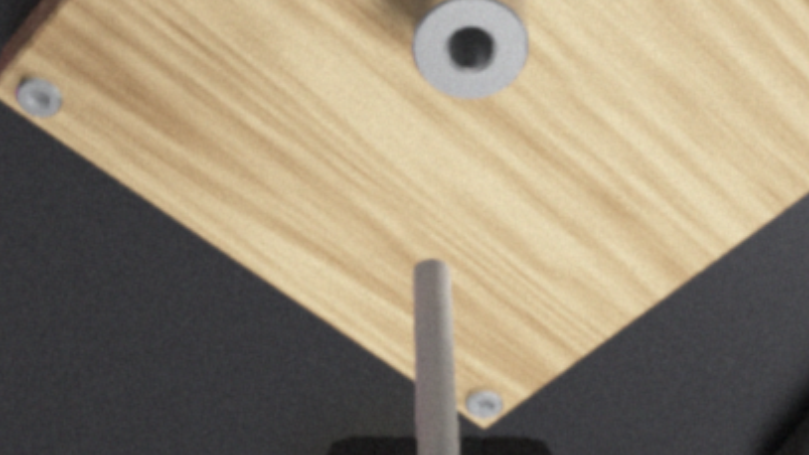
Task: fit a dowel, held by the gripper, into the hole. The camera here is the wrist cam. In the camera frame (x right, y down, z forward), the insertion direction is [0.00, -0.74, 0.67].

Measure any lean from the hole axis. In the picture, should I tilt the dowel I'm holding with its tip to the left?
No
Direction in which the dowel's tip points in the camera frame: [-0.03, -0.77, 0.63]
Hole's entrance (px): (470, 49)
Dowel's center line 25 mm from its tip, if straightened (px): (430, 427)
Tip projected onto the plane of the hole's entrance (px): (432, 71)
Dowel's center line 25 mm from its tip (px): (437, 436)
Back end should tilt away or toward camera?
toward
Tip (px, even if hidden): (431, 269)
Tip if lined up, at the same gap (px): (475, 247)
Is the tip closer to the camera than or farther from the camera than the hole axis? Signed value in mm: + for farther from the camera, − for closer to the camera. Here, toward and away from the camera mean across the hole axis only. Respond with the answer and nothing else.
3.1
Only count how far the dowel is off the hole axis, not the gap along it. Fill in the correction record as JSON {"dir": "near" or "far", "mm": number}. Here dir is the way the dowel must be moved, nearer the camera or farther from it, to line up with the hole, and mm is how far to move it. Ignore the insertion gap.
{"dir": "near", "mm": 3.1}
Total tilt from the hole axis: 3°
